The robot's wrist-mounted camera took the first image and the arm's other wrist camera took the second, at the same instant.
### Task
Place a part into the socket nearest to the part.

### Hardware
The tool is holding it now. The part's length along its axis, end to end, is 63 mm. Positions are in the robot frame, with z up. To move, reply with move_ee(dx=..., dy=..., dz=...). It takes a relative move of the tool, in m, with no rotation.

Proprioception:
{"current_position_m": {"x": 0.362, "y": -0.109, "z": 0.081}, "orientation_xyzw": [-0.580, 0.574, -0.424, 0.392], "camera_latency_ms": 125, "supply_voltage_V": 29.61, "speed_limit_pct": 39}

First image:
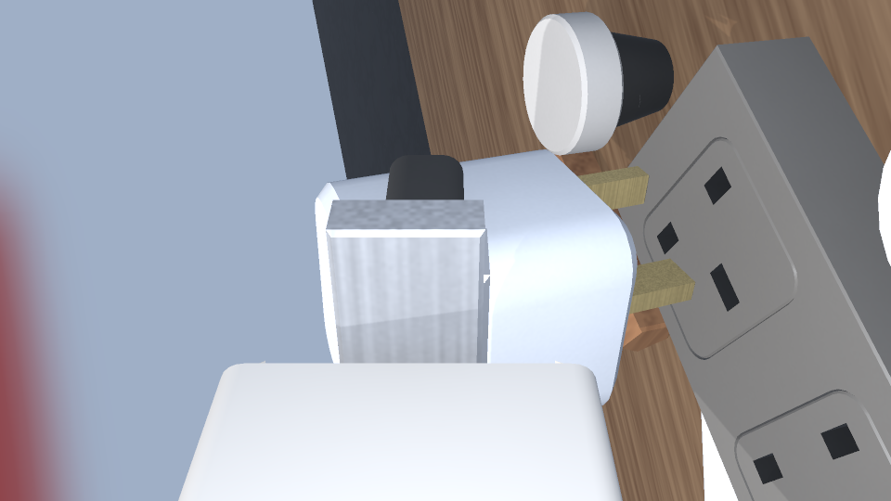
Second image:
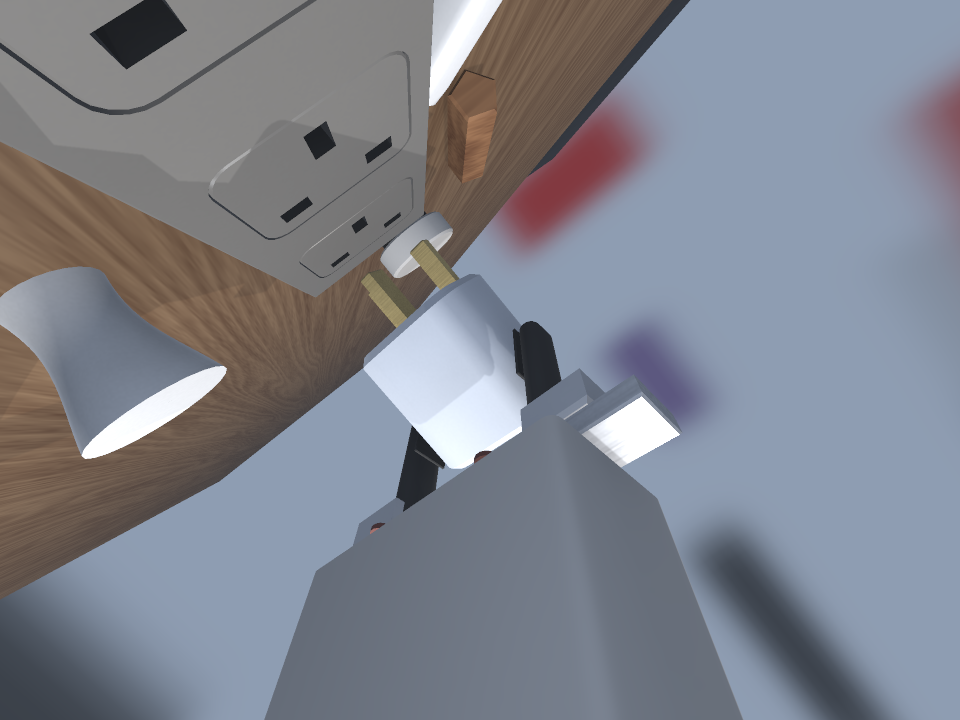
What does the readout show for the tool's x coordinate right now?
0.362 m
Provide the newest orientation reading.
[-0.580, 0.574, -0.424, 0.392]
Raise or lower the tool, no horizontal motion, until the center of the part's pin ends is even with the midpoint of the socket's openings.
move_ee(dx=0.000, dy=0.000, dz=-0.013)
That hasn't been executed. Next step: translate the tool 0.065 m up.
move_ee(dx=0.000, dy=0.000, dz=0.065)
